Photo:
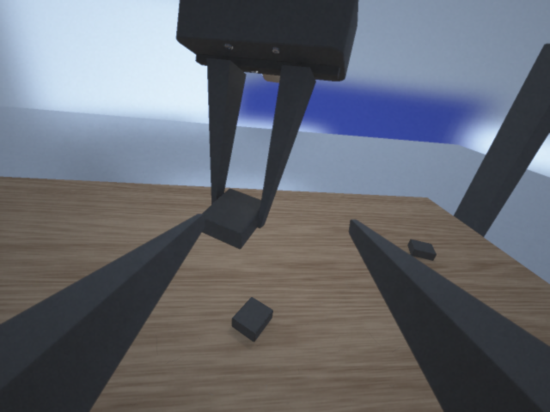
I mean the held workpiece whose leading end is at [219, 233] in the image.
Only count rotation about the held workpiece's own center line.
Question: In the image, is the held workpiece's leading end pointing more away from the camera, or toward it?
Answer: Toward
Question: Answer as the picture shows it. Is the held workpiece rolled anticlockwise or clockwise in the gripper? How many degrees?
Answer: Clockwise, 5°
